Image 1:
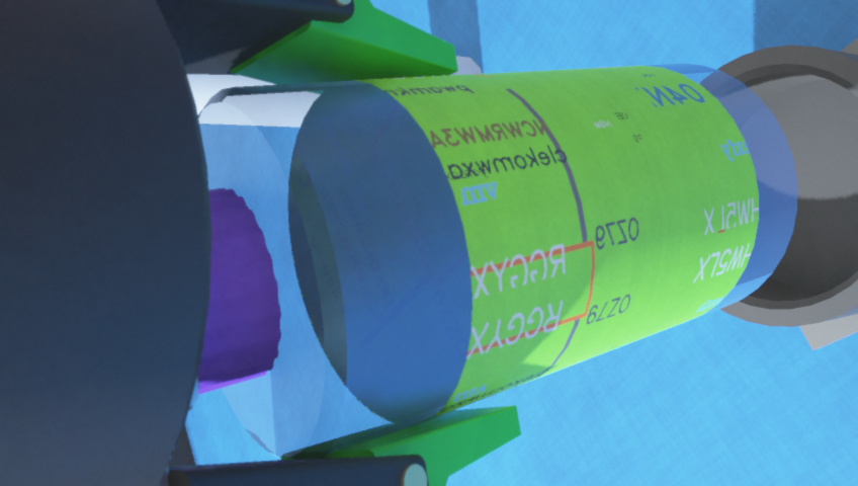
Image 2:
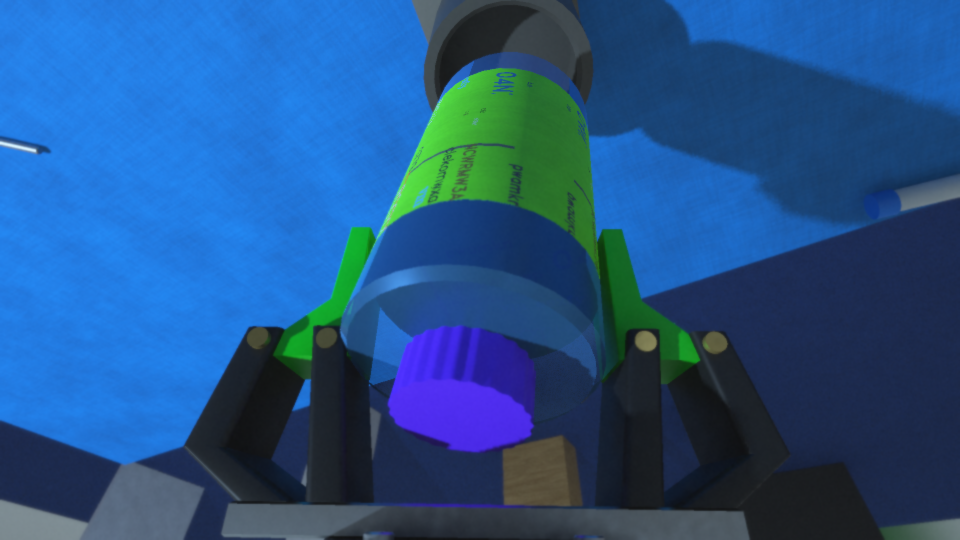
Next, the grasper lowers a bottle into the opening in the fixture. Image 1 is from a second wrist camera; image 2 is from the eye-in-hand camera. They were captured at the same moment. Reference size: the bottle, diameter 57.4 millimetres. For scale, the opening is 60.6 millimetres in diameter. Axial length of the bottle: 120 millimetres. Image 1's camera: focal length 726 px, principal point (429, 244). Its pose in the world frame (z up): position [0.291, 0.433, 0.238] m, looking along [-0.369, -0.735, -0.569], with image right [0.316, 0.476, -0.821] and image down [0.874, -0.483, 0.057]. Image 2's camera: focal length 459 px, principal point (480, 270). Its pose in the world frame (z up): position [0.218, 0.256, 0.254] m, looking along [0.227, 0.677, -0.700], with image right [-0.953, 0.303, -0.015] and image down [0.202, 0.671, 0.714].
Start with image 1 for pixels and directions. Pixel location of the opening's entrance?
(767, 188)
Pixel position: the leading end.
(681, 189)
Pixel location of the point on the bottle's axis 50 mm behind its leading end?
(524, 222)
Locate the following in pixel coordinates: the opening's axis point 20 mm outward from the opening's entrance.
(723, 189)
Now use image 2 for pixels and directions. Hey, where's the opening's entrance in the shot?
(507, 82)
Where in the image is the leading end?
(510, 128)
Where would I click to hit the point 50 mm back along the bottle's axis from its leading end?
(496, 206)
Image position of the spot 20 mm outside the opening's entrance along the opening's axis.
(509, 103)
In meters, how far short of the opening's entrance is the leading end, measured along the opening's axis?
0.038 m
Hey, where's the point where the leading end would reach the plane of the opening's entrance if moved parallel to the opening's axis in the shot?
(507, 85)
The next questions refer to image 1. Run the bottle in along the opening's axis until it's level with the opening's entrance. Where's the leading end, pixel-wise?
(771, 187)
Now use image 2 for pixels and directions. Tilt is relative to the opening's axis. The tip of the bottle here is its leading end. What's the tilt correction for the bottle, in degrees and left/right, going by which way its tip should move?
6° left
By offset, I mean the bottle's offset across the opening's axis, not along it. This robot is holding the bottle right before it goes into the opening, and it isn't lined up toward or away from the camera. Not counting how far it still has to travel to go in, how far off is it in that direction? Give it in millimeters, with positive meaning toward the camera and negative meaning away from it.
-1 mm
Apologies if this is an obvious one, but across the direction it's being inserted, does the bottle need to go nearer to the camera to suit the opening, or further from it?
nearer
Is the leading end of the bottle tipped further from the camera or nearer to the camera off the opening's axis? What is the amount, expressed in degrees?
further, 2°
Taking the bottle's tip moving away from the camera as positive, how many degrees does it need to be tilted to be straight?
-2°
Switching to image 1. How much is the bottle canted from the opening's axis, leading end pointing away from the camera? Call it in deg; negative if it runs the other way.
0
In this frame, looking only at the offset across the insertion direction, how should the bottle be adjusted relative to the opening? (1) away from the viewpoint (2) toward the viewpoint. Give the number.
1
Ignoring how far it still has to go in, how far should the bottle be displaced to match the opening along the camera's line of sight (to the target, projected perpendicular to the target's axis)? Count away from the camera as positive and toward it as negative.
+1 mm
